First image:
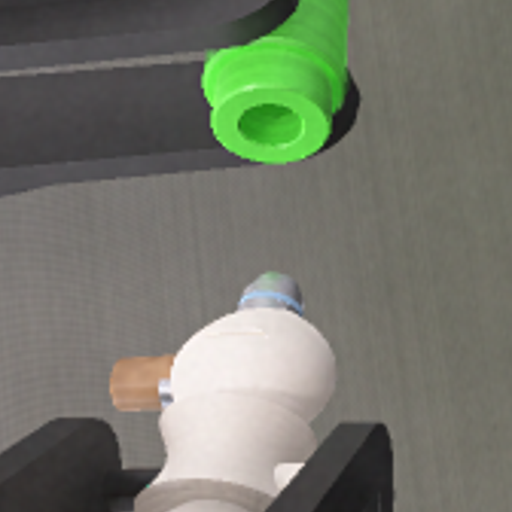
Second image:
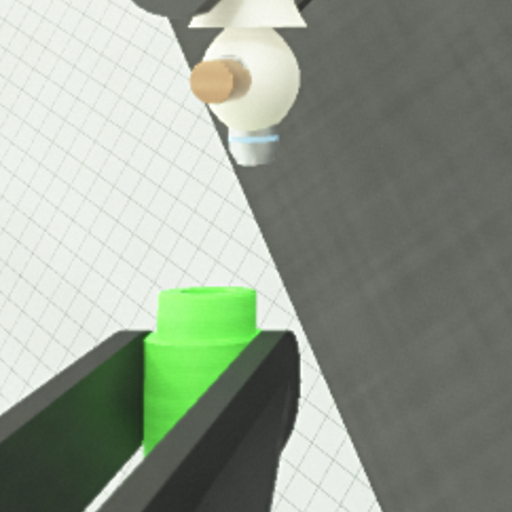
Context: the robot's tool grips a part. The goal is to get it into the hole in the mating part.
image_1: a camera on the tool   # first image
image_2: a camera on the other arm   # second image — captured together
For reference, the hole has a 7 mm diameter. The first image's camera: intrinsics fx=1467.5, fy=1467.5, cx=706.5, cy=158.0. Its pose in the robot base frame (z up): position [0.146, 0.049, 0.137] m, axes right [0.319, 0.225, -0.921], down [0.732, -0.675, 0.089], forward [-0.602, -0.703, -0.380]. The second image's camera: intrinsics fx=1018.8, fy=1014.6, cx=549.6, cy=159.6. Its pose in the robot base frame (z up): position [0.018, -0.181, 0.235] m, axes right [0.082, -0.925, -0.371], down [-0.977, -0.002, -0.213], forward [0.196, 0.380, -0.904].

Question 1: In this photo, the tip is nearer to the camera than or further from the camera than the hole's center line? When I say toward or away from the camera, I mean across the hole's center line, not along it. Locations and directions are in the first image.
Further

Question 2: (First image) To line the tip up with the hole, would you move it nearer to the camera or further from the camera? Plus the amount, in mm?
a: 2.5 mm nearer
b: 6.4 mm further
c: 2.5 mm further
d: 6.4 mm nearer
d

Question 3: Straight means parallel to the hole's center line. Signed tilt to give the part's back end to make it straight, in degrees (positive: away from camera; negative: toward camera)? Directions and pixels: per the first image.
-3°

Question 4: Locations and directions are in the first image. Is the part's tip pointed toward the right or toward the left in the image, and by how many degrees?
Toward the right, 8°

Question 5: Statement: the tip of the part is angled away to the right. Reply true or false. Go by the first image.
true
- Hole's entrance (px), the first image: (271, 126)
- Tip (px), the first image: (277, 285)
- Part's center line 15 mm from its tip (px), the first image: (247, 400)
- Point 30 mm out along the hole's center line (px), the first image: (254, 335)
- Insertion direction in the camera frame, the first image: [-0.14, -0.74, 0.66]
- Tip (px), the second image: (255, 162)
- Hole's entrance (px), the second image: (207, 290)
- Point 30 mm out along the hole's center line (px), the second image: (211, 81)
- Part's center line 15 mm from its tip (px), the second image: (250, 57)
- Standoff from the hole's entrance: 18.4 mm
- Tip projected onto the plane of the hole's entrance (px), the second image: (253, 291)
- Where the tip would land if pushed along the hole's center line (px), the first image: (286, 164)

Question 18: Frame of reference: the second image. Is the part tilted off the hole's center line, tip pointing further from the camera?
Yes

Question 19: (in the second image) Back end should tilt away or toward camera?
away
